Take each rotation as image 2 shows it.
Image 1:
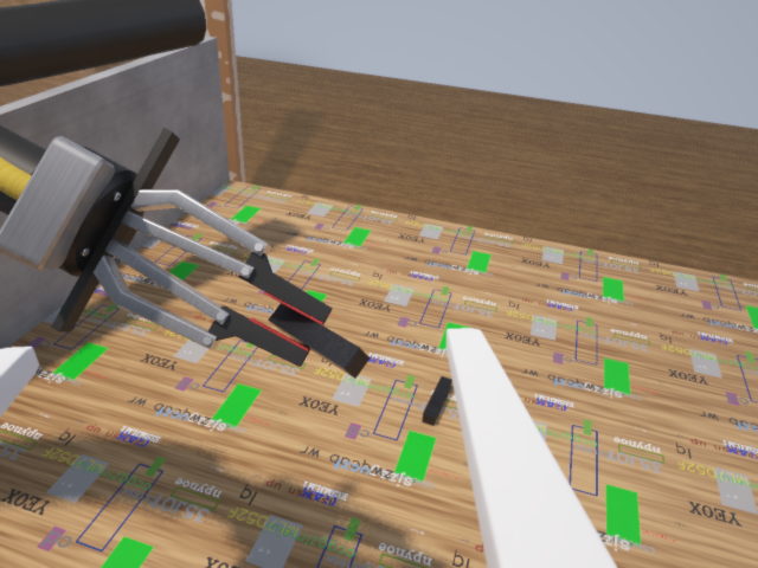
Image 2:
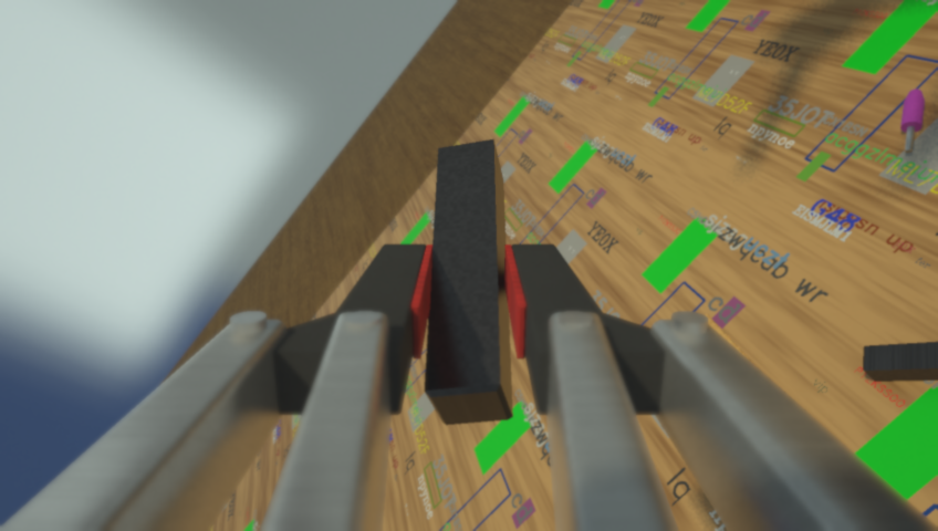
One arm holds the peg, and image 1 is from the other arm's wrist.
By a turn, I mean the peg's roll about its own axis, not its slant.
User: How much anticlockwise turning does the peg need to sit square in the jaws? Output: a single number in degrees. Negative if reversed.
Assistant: -12
